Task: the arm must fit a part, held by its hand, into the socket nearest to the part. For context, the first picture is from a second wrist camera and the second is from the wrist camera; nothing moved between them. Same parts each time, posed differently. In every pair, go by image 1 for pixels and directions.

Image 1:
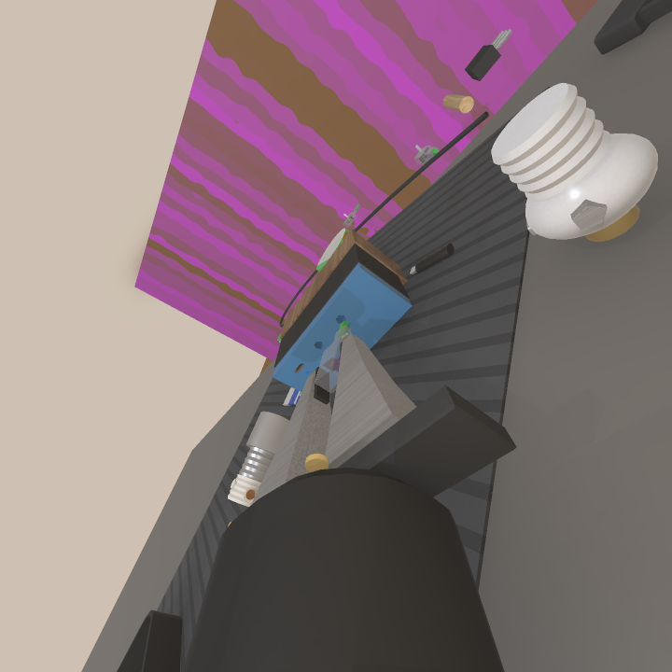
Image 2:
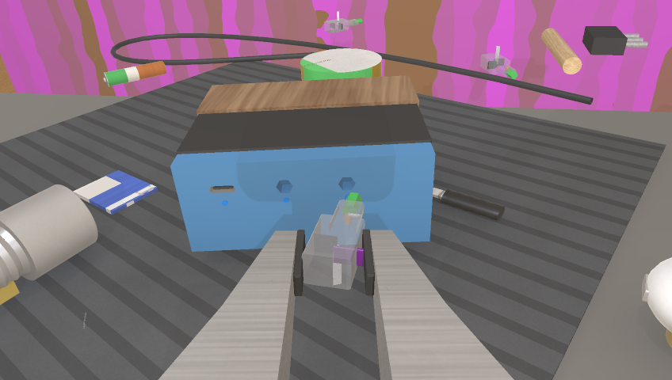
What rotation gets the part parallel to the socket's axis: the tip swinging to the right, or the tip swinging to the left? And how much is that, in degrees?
left, 11°

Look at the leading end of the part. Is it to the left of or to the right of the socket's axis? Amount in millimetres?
right, 2.1 mm

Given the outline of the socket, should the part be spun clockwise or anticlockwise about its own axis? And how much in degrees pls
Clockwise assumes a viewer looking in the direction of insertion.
anticlockwise, 3°

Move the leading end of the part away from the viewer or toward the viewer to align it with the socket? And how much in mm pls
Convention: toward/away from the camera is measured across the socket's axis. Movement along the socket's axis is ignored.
away, 1.1 mm

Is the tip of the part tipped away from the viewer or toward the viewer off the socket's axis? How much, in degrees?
toward, 8°

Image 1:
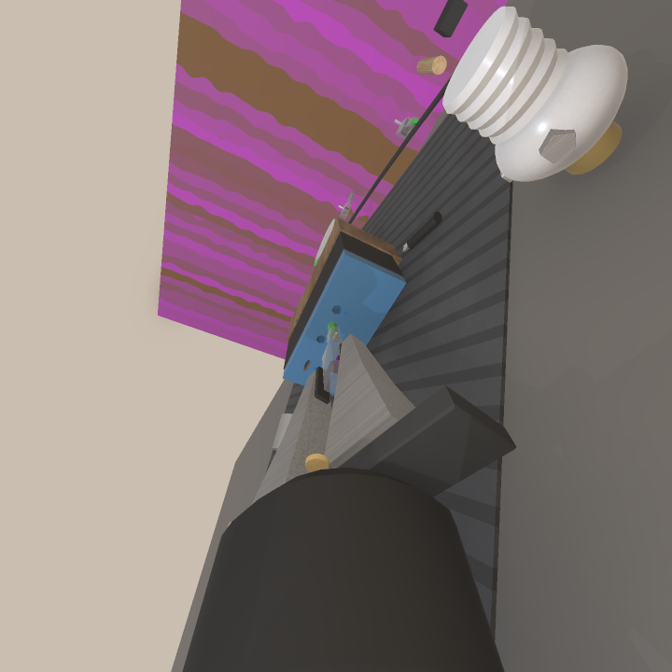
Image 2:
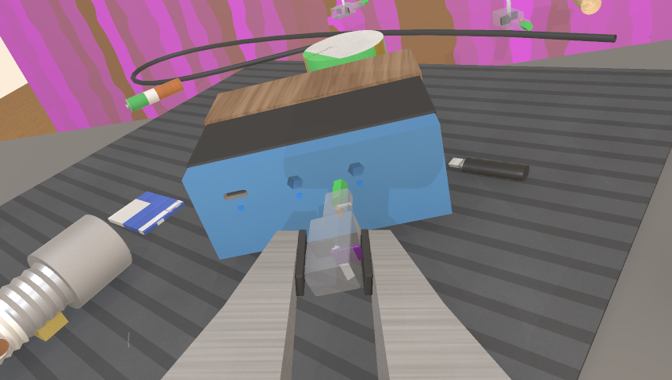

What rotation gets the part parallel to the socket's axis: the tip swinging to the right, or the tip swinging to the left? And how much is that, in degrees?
right, 2°

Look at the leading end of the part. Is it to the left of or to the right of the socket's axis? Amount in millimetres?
left, 2.9 mm

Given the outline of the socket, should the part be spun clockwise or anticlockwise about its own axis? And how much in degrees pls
clockwise, 7°

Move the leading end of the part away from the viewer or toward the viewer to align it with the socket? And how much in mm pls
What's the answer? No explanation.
toward, 4.7 mm

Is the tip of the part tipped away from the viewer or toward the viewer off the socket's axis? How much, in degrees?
toward, 8°

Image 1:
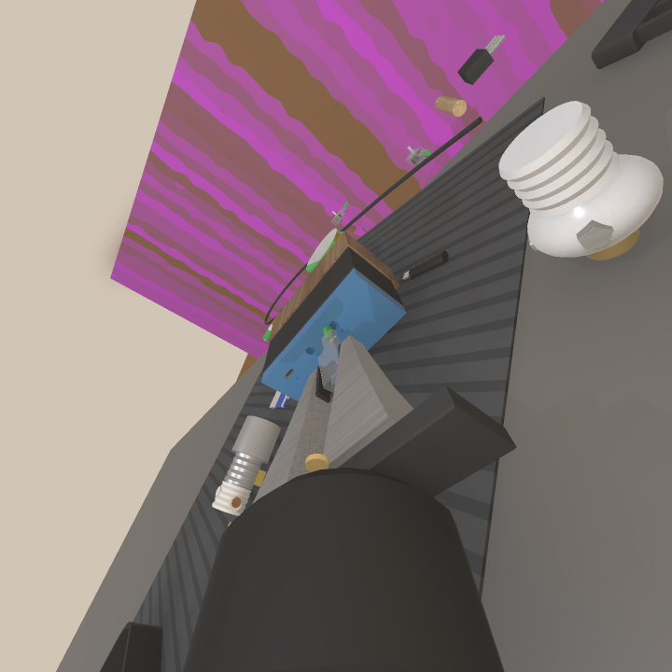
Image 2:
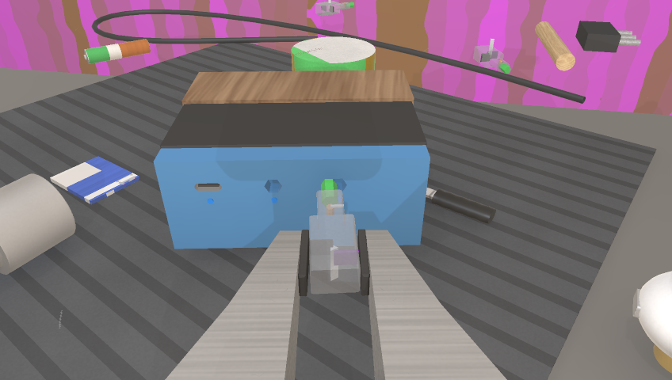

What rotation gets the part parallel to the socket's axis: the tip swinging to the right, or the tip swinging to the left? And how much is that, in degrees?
right, 6°

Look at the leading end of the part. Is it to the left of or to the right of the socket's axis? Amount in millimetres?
left, 3.6 mm

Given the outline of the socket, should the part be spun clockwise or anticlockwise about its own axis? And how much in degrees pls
0°

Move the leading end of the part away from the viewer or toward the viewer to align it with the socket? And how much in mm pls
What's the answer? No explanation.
toward, 0.8 mm

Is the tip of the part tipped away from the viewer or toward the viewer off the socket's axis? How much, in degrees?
toward, 3°
